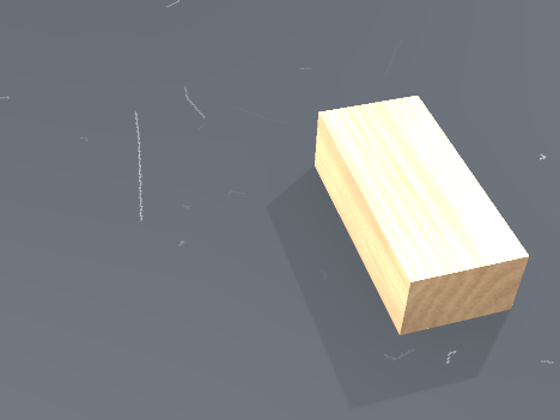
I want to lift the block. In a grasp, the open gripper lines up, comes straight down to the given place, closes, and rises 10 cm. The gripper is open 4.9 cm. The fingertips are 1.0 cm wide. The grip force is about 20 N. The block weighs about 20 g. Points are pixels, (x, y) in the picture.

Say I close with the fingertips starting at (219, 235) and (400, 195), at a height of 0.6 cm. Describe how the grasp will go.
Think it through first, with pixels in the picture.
Way in: a finger hits the block at (399, 148).
Answer: A finger hits the block on the way in.
